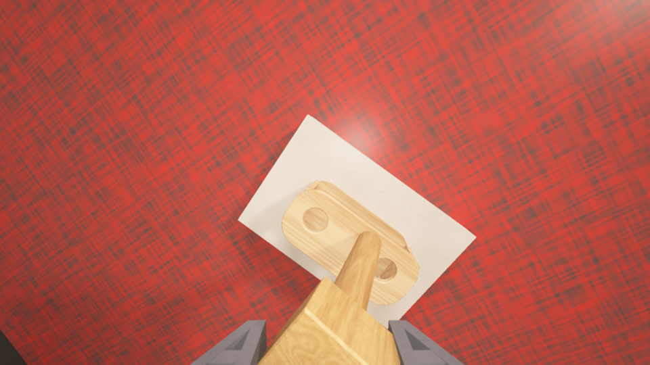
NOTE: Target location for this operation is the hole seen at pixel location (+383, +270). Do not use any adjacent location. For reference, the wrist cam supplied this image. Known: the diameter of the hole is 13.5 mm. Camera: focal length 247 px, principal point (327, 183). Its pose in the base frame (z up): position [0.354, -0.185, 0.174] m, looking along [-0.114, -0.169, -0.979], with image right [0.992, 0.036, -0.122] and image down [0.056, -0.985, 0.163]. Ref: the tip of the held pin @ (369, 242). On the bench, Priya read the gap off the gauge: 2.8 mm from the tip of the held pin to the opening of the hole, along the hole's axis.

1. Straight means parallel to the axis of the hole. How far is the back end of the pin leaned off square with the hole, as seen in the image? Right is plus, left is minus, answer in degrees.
-9.4°
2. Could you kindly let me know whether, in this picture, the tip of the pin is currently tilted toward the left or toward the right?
The tip is tilted toward the right.
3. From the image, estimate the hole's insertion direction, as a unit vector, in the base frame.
[0.00, 0.00, -1.00]
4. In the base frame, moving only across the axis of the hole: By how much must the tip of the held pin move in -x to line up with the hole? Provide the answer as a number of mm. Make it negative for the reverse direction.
-9
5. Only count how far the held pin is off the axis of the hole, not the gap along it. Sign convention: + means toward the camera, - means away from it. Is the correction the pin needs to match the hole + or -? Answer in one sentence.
The correction is -.
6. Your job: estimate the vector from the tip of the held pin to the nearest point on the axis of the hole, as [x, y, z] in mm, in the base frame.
[8.6, -15.9, 0.0]
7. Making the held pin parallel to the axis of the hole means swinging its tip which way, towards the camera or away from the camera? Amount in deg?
towards, 3.7°
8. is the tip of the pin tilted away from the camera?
yes
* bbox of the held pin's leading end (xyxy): [357, 230, 381, 254]
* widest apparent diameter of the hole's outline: 26 px
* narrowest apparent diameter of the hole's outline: 24 px
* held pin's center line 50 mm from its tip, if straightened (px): (376, 307)
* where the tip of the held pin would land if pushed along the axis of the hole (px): (368, 240)
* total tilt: 10.1°
